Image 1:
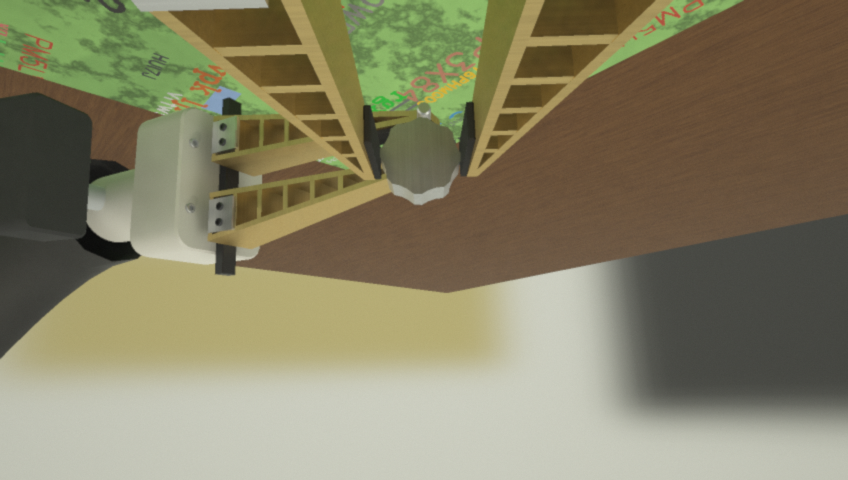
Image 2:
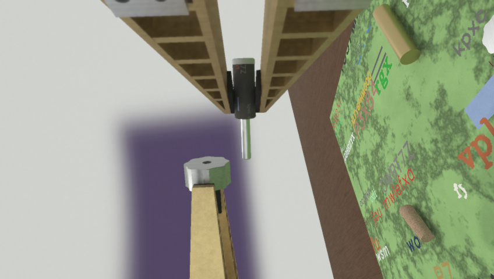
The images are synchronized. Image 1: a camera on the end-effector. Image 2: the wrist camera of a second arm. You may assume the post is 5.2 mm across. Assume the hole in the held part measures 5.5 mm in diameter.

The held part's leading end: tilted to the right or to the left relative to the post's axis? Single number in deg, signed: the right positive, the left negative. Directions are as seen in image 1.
1

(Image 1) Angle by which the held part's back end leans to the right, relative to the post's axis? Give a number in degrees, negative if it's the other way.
-1

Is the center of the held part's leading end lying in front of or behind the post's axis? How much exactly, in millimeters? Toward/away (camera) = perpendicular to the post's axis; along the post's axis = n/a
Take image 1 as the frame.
In front, 23.7 mm

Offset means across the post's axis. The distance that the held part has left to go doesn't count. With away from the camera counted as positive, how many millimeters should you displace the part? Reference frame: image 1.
23.7 mm

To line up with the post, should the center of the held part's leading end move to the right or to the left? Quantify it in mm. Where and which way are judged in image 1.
Right, 1.2 mm

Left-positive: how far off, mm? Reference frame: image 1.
1.2 mm

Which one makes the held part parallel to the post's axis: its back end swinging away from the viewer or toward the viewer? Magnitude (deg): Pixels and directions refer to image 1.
Toward, 1°
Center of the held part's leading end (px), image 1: (420, 168)
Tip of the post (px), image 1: (424, 107)
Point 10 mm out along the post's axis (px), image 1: (424, 95)
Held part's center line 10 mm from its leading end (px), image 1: (420, 158)
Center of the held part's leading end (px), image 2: (206, 162)
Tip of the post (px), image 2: (246, 158)
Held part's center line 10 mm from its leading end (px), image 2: (208, 178)
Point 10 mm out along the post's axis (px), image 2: (247, 174)
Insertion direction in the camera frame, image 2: [-0.03, -0.97, -0.22]
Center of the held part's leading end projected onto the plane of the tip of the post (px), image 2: (206, 161)
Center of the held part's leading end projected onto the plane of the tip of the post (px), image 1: (420, 169)

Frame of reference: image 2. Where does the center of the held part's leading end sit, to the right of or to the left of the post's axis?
Left

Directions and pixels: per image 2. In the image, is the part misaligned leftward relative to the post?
Yes
